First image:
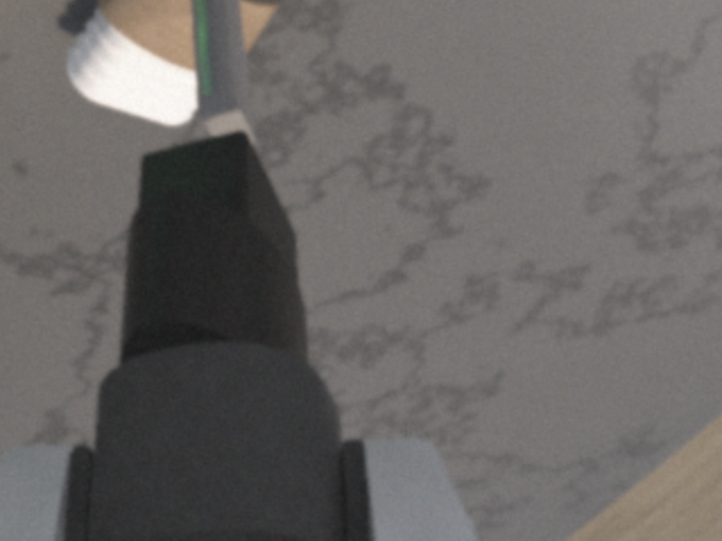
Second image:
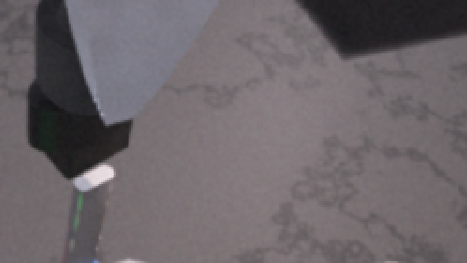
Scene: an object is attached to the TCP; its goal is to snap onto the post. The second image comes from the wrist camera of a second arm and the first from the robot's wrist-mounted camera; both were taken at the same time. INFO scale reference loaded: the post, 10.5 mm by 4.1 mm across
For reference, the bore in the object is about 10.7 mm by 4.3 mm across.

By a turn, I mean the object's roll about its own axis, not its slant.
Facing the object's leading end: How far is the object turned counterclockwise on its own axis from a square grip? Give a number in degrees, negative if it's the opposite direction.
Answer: -17

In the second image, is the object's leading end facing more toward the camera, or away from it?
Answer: Away

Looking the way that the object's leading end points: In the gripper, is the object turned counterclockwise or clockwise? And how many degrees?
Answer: 17 degrees counterclockwise
